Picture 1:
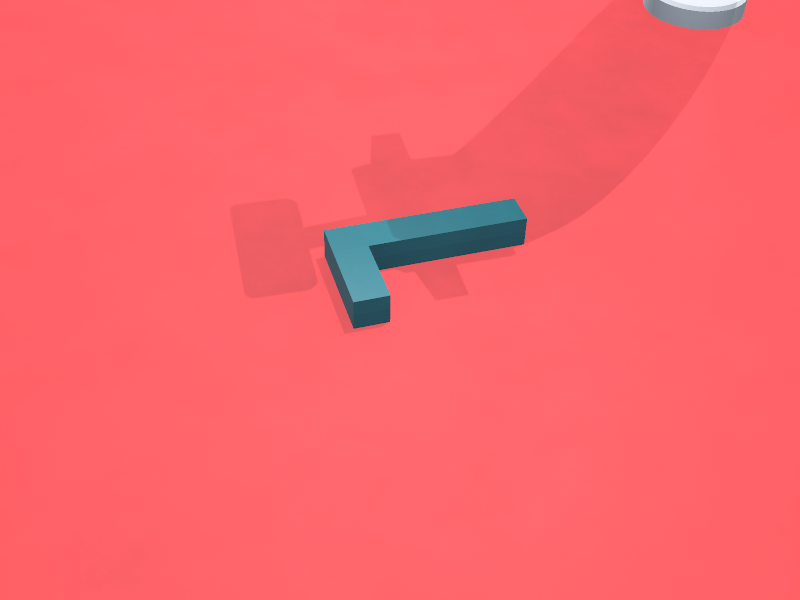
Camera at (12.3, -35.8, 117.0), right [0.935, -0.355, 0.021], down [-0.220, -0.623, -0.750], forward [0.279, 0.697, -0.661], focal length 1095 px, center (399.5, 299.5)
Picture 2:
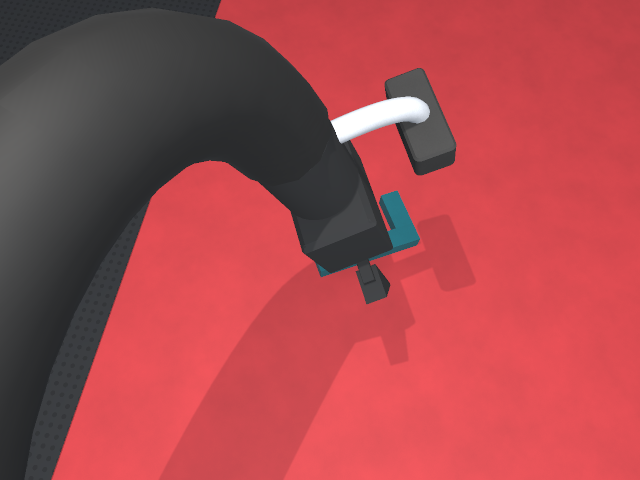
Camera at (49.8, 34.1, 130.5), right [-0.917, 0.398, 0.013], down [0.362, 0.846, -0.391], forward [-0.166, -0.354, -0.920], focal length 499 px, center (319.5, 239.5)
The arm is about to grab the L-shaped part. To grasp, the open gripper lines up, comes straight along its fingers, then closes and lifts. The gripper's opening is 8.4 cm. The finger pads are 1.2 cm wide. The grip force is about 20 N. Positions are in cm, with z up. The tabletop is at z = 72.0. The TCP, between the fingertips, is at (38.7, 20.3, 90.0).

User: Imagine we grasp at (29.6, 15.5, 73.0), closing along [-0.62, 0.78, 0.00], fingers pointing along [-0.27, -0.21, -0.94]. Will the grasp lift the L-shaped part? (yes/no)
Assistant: yes
